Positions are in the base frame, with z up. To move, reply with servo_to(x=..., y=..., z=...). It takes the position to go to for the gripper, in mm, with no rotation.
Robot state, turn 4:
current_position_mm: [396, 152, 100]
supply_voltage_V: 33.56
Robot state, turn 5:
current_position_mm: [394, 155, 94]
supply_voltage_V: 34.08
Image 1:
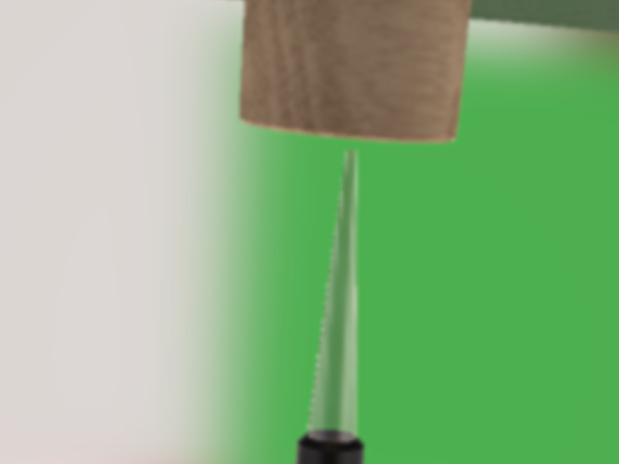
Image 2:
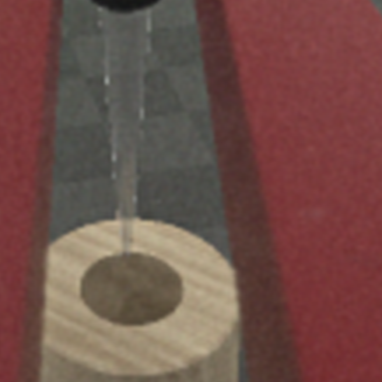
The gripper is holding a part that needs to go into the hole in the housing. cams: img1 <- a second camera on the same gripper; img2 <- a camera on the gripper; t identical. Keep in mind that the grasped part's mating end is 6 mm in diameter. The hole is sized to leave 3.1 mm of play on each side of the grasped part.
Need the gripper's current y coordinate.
155
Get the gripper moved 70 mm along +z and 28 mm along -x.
servo_to(x=366, y=155, z=164)
